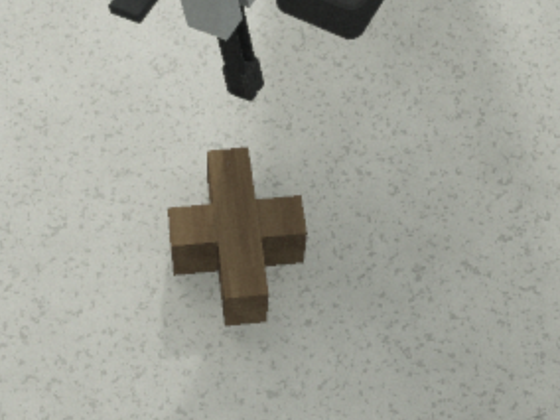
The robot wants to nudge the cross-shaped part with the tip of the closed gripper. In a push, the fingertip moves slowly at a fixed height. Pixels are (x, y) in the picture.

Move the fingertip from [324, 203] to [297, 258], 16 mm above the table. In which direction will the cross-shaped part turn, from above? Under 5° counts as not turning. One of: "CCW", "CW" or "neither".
CW

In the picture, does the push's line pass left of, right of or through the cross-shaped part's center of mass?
Right of it

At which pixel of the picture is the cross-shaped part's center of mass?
[236, 235]

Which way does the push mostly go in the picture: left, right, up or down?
down
